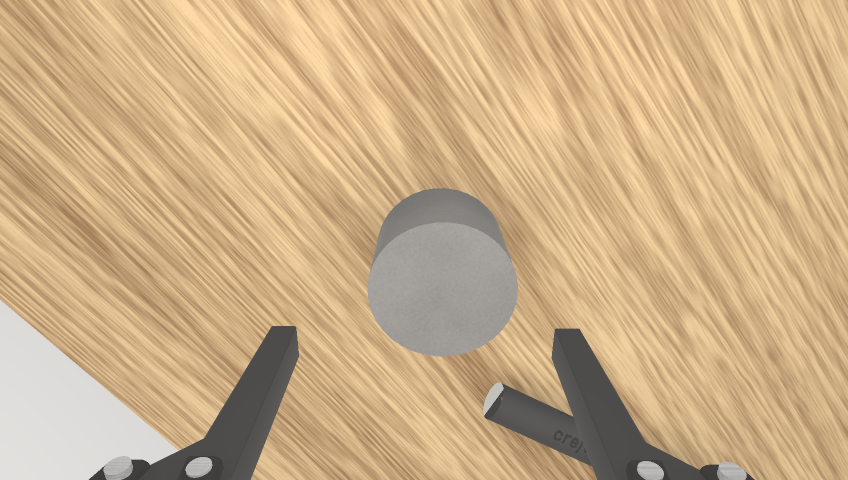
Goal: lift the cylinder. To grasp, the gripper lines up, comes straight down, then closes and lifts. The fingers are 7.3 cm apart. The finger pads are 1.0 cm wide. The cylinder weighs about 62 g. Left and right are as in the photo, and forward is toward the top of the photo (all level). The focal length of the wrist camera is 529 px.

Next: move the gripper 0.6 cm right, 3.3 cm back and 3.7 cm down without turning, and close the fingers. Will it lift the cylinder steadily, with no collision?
No

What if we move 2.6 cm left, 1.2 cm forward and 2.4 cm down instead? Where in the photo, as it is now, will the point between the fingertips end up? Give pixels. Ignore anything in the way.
(345, 270)
